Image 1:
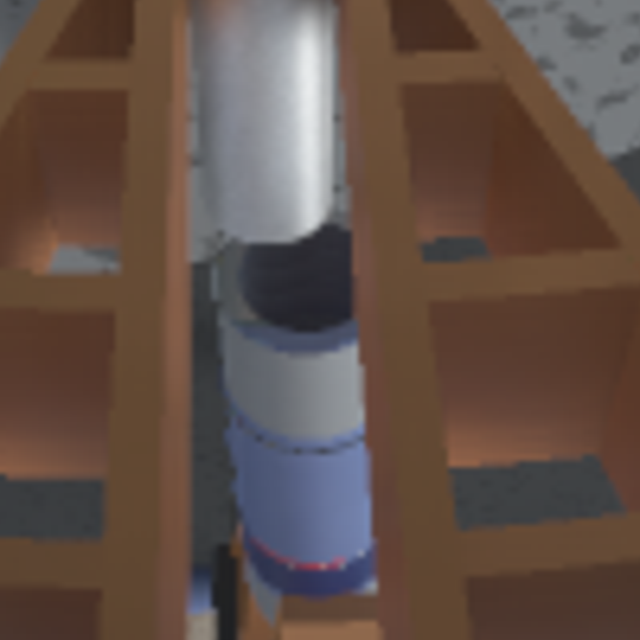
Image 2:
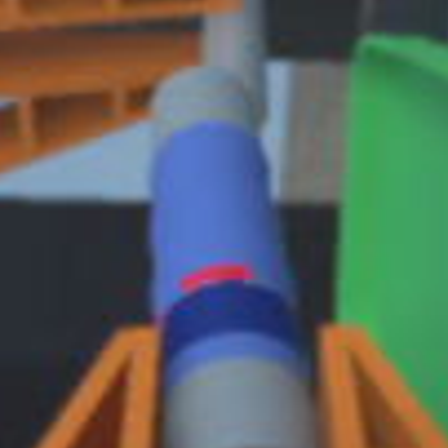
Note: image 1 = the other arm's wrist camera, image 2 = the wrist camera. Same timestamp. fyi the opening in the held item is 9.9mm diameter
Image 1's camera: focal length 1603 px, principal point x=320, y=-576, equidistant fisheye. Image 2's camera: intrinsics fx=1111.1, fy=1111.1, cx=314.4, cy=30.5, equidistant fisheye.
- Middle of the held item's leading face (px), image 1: x=307, y=275
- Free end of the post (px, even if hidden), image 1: x=267, y=203
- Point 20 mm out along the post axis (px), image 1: x=273, y=355
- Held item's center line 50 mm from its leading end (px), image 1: x=316, y=538
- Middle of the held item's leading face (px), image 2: x=202, y=110
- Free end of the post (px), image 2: x=234, y=113
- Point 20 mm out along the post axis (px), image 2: x=235, y=203
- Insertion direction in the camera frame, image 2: [-0.07, -0.45, 0.89]
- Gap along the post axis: 4 mm
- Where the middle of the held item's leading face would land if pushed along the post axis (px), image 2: x=202, y=96
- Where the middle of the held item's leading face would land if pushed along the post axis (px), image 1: x=306, y=245
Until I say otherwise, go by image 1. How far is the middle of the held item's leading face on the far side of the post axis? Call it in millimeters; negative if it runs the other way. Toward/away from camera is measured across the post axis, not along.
-4
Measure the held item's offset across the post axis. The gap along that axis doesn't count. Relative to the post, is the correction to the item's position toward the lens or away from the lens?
Away from the lens
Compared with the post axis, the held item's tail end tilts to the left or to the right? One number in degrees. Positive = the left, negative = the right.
-1
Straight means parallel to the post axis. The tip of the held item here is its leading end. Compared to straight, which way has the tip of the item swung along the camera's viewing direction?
Toward the camera
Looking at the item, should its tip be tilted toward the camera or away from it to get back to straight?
away
